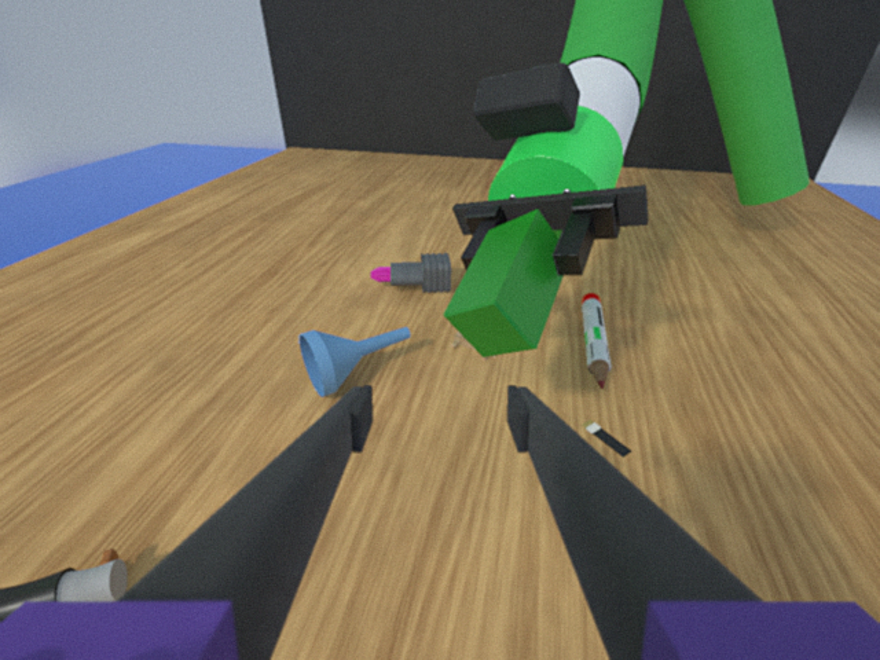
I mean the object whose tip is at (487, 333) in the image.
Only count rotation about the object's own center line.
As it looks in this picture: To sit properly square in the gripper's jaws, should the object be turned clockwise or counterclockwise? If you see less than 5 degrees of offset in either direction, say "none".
Clockwise
